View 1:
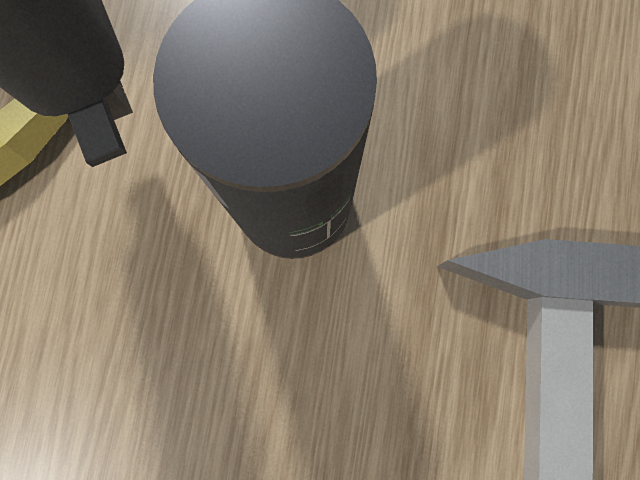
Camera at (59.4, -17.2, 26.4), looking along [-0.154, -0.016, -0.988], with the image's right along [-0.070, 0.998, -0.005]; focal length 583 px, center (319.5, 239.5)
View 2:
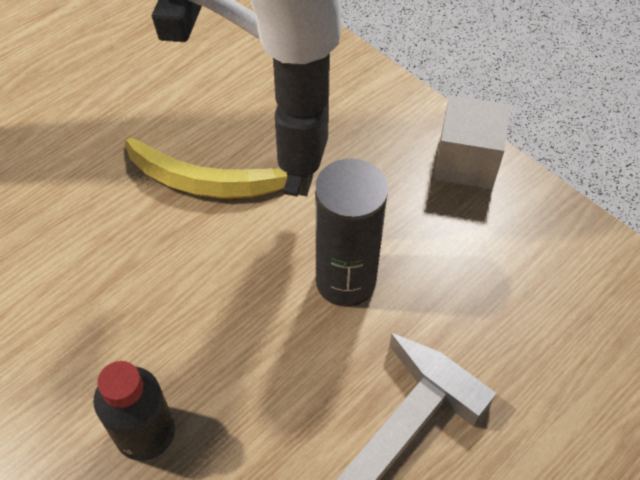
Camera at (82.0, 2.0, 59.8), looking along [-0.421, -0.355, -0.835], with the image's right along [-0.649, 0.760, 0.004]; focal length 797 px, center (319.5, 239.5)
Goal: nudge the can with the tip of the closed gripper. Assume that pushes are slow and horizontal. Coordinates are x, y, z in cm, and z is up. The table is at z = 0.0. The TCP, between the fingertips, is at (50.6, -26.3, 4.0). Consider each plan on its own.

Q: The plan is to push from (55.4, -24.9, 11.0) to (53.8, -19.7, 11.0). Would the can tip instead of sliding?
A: Yes.

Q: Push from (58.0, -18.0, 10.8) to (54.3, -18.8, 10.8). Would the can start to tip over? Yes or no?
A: Yes

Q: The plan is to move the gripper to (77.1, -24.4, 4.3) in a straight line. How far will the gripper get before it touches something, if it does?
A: About 18.7 cm
